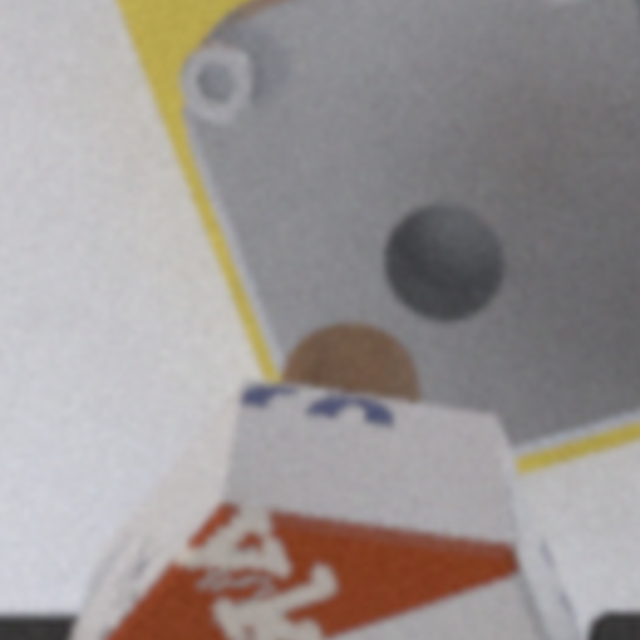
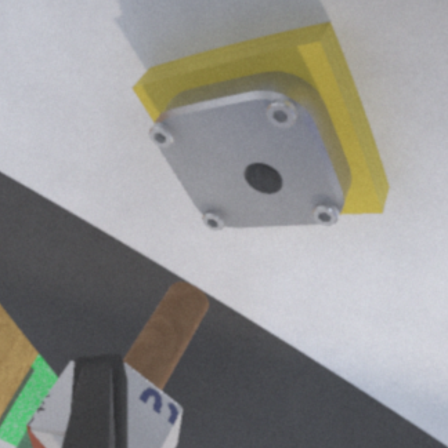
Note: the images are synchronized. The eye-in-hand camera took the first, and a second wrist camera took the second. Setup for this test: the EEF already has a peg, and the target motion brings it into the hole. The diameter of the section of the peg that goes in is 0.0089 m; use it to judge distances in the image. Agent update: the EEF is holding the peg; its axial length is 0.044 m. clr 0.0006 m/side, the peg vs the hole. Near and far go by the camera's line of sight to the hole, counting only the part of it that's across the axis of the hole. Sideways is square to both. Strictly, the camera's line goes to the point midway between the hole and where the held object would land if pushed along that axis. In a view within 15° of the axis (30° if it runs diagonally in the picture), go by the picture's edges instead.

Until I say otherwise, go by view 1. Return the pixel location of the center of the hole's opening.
x=443, y=263
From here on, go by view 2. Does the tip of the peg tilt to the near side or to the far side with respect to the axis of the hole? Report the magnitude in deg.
10° to the far side
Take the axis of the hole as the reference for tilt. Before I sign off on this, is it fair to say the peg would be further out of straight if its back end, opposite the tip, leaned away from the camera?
No
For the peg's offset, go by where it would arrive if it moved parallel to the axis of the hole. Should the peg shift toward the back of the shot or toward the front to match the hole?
Toward the front
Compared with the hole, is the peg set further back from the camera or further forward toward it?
Further back
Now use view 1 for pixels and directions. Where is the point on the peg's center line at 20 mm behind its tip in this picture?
x=342, y=514
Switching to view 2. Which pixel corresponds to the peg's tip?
x=190, y=295
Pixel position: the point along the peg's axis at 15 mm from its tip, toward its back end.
x=159, y=346
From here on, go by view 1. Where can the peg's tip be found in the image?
x=350, y=383
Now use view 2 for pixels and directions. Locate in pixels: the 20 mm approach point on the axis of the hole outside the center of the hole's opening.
x=234, y=235
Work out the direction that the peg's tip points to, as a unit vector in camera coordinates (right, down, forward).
[0.43, -0.69, 0.58]
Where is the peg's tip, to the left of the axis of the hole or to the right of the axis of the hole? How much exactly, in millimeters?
2.6 mm left
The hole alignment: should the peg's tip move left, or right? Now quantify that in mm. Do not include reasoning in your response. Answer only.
2.6 mm right
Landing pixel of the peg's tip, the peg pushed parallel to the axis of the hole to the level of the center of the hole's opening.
x=252, y=176
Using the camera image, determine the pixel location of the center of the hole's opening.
x=263, y=178
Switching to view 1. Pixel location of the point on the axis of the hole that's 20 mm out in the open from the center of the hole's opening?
x=400, y=336
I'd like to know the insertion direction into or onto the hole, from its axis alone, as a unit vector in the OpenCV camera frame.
[0.14, -0.30, 0.94]
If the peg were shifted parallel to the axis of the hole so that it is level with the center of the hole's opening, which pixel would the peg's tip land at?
x=445, y=231
